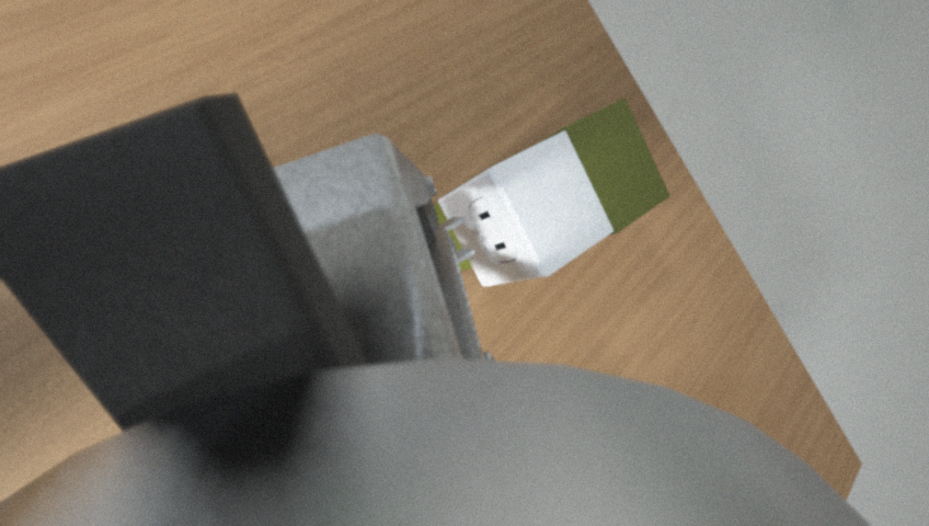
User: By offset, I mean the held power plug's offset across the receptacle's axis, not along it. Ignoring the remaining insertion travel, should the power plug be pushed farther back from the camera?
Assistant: No.
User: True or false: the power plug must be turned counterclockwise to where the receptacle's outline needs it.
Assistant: True
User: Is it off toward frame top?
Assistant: Yes
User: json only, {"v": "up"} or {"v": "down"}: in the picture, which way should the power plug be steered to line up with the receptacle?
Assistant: {"v": "down"}
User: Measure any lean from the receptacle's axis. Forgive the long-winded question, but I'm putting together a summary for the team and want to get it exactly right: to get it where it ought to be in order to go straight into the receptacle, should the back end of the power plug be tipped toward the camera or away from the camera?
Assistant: Away
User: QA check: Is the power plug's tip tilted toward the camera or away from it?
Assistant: The tip is tilted 12° away from the camera.
